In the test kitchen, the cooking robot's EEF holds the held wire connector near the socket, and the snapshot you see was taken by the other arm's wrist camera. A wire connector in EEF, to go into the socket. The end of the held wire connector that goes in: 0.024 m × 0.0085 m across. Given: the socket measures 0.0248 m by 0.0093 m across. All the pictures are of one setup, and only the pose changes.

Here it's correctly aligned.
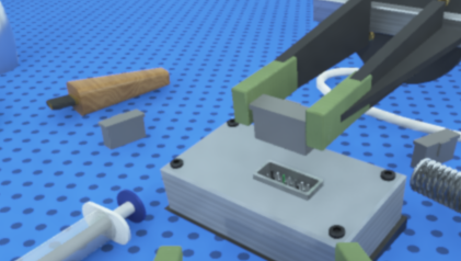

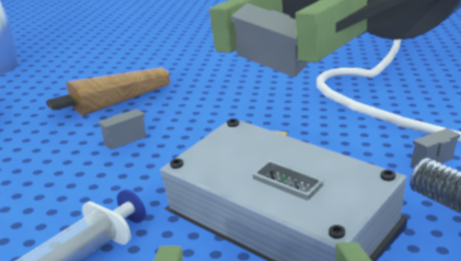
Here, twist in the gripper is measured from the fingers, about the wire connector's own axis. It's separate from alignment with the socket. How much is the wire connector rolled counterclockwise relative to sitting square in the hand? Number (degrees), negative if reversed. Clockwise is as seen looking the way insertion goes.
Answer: -1
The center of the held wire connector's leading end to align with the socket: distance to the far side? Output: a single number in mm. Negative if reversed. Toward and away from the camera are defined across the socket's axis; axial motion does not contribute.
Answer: -1.3
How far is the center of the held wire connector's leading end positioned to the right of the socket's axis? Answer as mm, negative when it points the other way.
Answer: -3.4
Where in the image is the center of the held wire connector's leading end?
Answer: [271, 60]
